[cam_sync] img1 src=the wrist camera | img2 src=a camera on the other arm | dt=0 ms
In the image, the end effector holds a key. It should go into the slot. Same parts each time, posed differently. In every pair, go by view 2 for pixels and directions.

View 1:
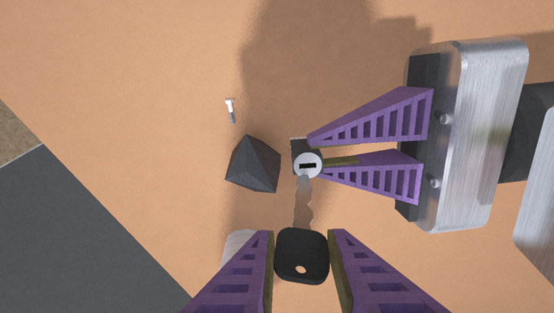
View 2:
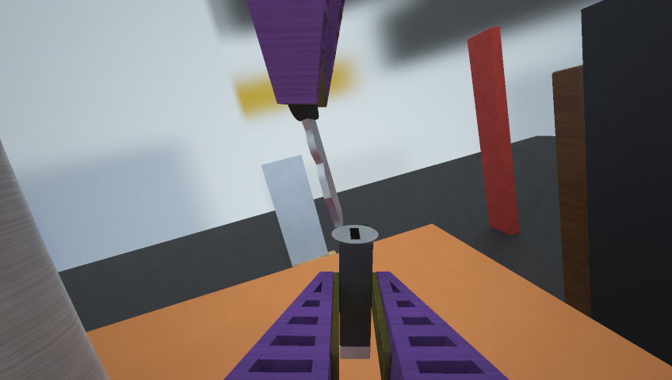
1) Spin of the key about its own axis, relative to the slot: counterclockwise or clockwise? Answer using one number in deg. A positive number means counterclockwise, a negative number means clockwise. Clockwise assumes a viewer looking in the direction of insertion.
-10
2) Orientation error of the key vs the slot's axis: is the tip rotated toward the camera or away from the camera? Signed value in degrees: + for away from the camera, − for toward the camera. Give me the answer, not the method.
-7
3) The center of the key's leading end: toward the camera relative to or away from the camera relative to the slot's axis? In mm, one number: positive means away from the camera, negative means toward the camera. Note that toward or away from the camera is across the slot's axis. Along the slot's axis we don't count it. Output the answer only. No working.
1.5
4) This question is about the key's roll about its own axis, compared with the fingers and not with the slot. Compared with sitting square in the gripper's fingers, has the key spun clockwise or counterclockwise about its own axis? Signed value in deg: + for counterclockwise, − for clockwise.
-7
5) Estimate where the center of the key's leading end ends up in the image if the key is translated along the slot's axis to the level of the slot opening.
[339, 231]
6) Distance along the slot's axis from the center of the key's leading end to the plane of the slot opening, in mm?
1.9 mm

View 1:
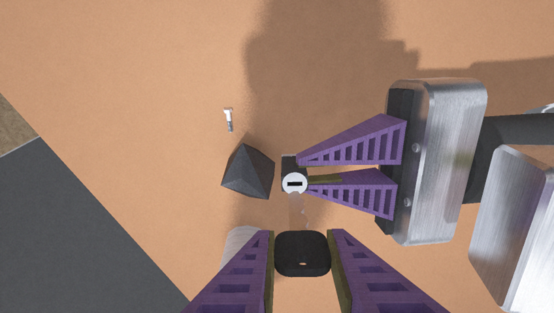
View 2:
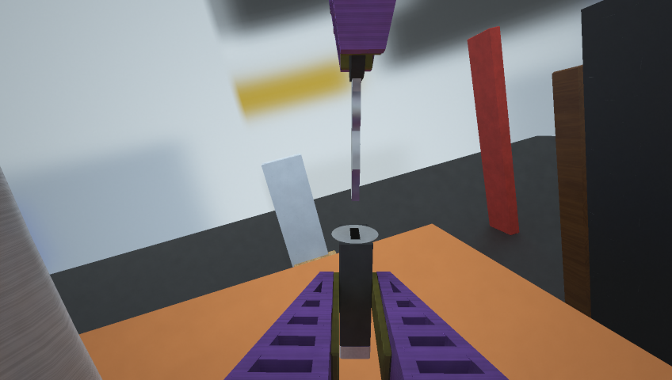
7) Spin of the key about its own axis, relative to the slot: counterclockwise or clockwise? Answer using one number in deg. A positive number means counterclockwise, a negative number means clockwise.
0
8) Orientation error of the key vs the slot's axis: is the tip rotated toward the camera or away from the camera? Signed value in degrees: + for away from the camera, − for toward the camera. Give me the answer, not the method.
0
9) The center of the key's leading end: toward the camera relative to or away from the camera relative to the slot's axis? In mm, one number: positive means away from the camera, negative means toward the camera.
0.0
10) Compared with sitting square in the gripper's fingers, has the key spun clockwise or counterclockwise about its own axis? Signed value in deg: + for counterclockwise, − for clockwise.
0
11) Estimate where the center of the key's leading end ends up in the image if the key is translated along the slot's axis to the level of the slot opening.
[354, 233]
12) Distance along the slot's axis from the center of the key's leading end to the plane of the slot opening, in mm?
10.5 mm

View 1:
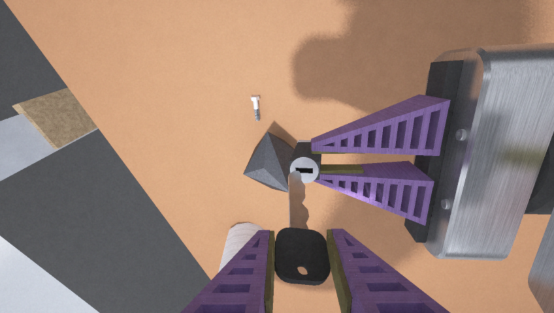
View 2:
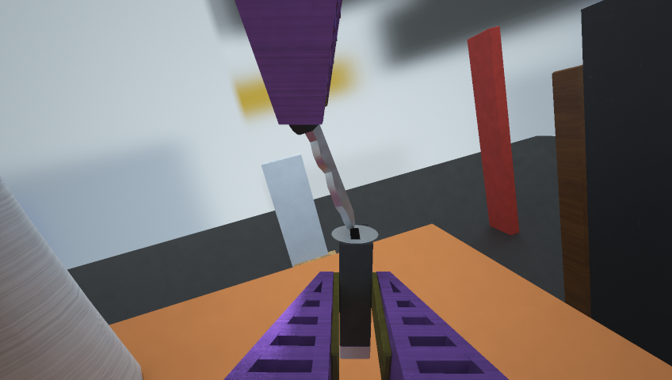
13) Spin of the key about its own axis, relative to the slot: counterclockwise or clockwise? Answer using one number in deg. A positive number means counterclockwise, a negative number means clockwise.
-13
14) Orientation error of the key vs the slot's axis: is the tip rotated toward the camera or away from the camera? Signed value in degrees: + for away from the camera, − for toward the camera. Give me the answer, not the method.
10
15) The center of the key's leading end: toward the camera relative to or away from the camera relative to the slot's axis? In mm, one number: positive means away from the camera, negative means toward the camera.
3.7
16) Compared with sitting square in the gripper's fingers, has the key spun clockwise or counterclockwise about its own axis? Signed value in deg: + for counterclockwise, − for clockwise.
-11
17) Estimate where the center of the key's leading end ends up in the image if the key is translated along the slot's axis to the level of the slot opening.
[351, 228]
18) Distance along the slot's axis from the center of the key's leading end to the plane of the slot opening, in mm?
0.7 mm

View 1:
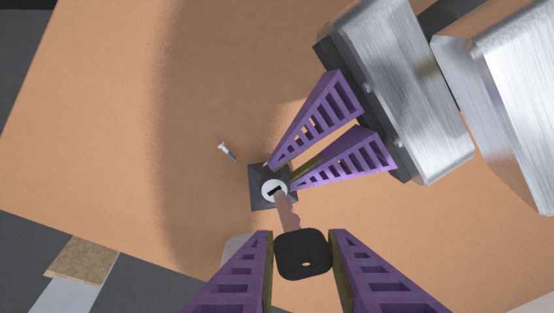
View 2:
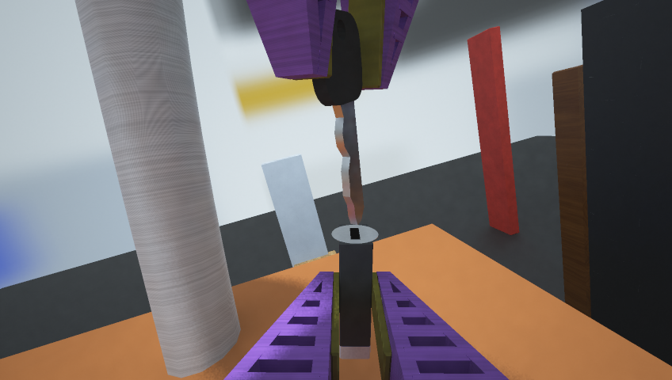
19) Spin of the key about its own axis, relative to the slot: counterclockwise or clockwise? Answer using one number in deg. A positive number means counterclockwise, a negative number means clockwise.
-28
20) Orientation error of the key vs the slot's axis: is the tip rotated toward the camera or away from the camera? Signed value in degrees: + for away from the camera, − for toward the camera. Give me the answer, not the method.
9
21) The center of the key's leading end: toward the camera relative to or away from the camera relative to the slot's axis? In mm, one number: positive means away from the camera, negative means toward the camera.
-3.7
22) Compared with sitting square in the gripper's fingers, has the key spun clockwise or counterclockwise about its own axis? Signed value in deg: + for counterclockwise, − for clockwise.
5
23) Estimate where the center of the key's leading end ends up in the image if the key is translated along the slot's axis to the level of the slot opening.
[355, 238]
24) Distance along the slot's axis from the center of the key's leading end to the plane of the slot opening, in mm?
5.0 mm

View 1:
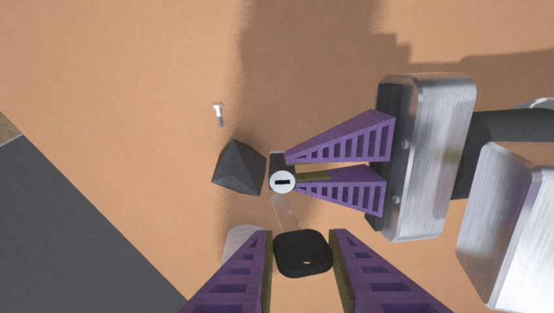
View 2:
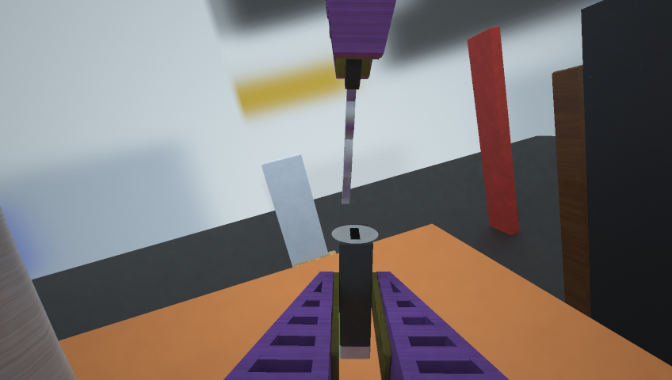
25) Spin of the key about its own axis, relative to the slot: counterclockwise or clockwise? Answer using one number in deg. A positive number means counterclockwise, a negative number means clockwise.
0
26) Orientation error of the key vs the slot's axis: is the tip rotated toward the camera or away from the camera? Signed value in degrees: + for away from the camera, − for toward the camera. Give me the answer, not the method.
12
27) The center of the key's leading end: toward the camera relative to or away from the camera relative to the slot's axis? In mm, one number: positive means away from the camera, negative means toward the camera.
2.7
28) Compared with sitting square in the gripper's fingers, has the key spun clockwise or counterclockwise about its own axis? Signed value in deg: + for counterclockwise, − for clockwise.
0
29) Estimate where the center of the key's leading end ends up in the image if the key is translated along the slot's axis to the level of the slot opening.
[345, 229]
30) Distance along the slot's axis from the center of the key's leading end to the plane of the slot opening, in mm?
9.1 mm

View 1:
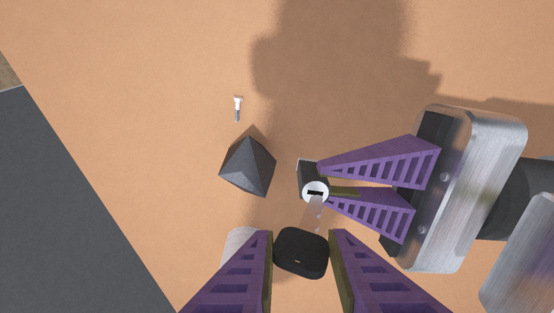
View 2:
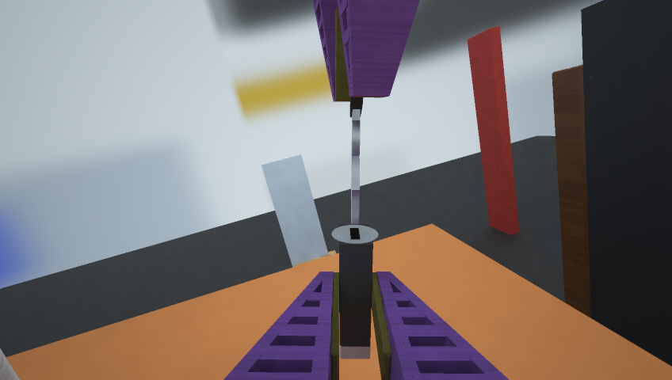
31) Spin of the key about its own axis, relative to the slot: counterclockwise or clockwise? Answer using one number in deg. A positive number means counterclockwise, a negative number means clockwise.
-1
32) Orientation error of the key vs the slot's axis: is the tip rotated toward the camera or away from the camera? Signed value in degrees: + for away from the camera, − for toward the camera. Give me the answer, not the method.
-17
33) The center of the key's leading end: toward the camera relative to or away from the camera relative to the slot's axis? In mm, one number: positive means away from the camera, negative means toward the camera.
-1.7
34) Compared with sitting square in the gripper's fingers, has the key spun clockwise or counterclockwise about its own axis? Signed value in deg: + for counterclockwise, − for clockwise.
-12
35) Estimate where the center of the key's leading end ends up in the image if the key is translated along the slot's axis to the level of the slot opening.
[354, 235]
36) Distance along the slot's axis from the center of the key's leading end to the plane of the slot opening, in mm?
3.8 mm
